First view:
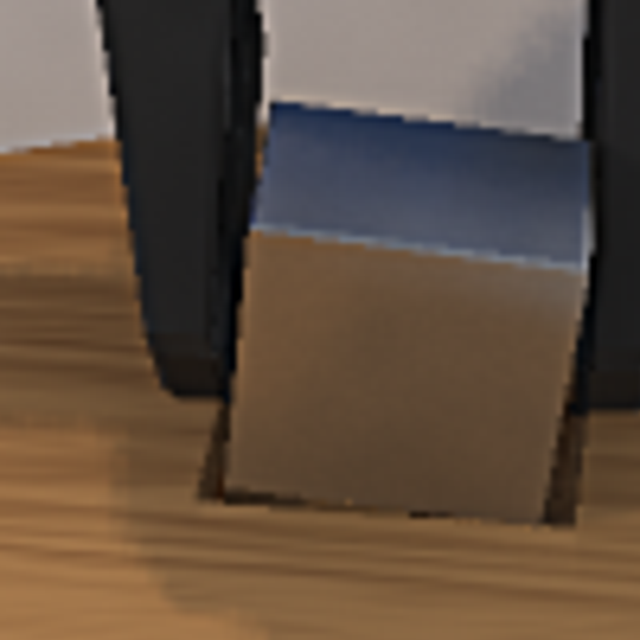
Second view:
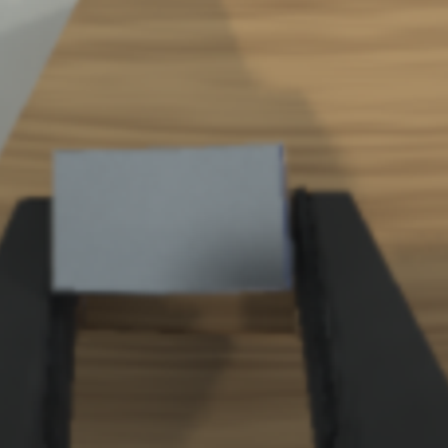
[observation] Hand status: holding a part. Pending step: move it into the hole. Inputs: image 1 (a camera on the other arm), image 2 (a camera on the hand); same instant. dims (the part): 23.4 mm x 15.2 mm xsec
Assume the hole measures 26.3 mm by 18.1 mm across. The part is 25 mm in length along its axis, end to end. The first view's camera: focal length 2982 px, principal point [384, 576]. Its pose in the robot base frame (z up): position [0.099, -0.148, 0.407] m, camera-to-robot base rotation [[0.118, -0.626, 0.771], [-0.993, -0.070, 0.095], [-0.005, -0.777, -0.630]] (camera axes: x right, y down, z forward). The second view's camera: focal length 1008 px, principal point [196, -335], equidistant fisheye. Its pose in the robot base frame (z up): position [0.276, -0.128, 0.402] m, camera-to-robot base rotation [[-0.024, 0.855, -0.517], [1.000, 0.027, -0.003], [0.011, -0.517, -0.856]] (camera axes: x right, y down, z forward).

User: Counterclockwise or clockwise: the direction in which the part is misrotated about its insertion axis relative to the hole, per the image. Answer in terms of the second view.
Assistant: counterclockwise
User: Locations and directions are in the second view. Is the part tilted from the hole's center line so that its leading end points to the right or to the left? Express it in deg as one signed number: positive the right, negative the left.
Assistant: +7
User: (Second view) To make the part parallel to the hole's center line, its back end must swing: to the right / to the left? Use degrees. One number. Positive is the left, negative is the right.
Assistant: -7
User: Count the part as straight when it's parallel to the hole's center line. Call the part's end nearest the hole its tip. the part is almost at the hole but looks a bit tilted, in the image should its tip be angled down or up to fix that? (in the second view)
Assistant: its tip should be angled up.
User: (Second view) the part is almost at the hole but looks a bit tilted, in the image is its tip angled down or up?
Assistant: its tip is angled down.
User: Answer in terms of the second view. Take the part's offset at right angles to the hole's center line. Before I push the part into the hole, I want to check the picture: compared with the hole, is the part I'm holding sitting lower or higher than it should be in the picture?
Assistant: higher
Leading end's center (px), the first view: [388, 443]
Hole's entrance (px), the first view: [398, 434]
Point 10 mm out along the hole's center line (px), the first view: [398, 326]
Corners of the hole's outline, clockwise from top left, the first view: [247, 356], [577, 377], [561, 517], [210, 494]
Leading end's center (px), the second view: [194, 234]
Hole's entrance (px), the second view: [191, 265]
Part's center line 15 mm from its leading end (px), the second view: [179, 226]
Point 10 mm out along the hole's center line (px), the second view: [192, 269]
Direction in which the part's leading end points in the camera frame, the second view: [0.11, 0.58, 0.81]
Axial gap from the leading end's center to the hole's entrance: 2.1 mm
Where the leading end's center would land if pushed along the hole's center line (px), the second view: [194, 234]
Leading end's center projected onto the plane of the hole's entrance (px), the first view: [388, 465]
